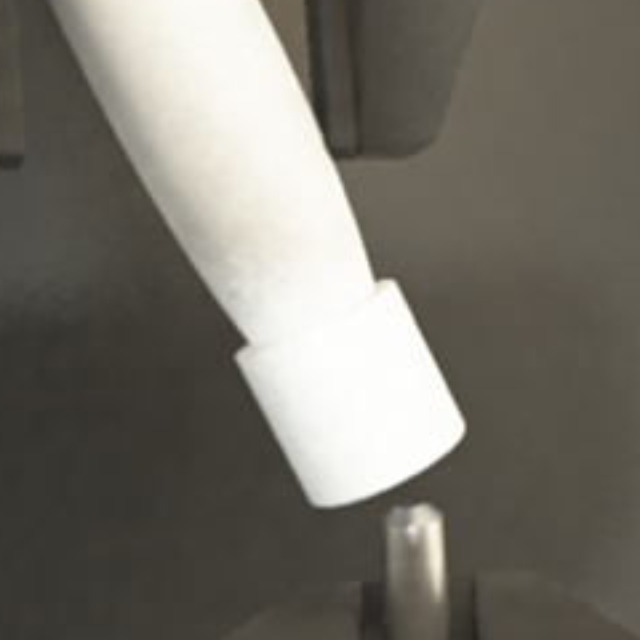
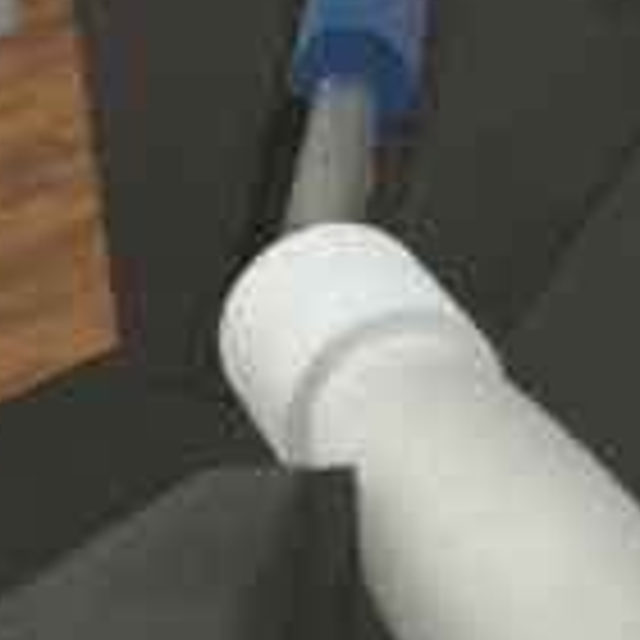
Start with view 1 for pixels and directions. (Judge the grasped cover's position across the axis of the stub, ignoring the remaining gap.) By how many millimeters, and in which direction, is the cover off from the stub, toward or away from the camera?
3.8 mm toward the camera
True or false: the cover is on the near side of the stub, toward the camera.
True
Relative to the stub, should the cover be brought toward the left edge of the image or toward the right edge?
It should be brought toward the right edge.
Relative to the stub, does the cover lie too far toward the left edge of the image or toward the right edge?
It lies too far toward the left edge.
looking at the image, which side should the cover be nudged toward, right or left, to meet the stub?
right
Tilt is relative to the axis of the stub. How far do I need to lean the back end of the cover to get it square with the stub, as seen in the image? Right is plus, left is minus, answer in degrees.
22°
